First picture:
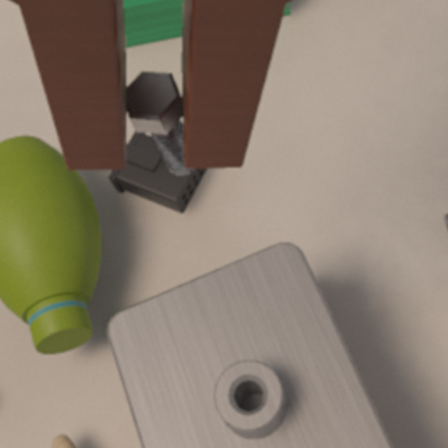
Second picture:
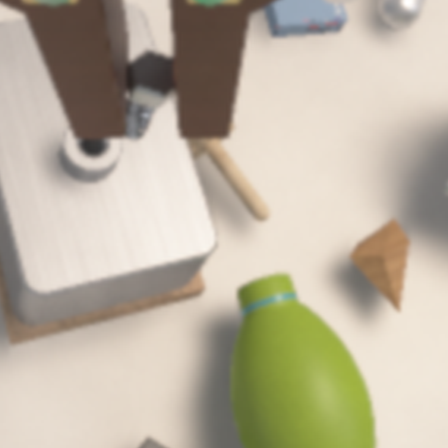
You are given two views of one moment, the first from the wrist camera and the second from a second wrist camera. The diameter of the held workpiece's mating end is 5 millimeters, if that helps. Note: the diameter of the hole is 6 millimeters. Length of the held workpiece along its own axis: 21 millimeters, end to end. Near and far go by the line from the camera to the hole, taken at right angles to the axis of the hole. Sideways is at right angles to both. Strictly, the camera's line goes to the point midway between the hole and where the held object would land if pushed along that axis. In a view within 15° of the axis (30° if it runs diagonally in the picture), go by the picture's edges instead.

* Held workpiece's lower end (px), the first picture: [182, 162]
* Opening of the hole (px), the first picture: [248, 394]
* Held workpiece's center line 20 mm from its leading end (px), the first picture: [152, 98]
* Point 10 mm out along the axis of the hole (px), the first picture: [239, 381]
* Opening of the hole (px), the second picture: [93, 142]
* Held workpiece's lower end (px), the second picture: [132, 128]
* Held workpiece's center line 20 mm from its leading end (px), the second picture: [154, 75]
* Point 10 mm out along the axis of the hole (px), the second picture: [99, 124]
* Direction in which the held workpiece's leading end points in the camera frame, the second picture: [-0.23, 0.43, 0.87]
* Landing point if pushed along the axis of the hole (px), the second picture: [87, 235]
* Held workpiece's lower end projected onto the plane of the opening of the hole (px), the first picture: [241, 285]
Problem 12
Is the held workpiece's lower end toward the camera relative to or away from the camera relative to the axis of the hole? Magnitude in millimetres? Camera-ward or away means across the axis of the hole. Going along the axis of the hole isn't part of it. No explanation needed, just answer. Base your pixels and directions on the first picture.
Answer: Away, 20.0 mm
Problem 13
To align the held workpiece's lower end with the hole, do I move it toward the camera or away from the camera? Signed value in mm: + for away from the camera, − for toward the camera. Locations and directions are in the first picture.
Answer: -20.0
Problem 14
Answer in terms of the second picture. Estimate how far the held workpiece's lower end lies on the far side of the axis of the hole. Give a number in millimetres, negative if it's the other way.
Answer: -21.2
